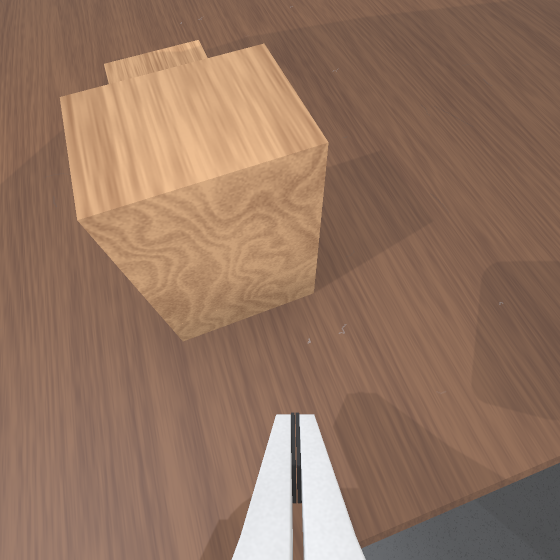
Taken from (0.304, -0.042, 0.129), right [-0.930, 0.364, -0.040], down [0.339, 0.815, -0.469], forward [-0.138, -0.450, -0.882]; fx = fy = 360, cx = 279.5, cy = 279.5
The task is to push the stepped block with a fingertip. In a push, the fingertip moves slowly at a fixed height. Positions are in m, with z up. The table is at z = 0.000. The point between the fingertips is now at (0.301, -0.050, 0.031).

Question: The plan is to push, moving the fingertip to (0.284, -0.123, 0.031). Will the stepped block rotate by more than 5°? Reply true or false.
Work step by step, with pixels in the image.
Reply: The push goes from (295, 430) to (261, 203).
In the image, it goes mostly up.
The center of mass is at (199, 176). Projected to the push's height, it's at (196, 167).
The push's line passes right of the center of mass.
Pushing up, right of the center of mass, turns it counterclockwise.
Answer: true
